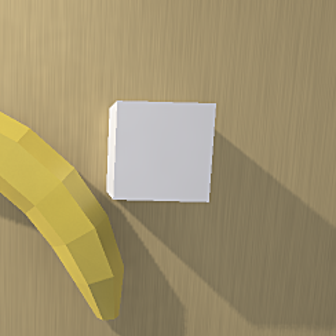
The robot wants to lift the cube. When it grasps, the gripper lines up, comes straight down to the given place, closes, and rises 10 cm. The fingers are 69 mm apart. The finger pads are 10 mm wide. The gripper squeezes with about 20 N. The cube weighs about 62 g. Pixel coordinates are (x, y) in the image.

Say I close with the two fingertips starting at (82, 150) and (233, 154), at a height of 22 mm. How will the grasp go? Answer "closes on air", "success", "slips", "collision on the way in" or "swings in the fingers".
success
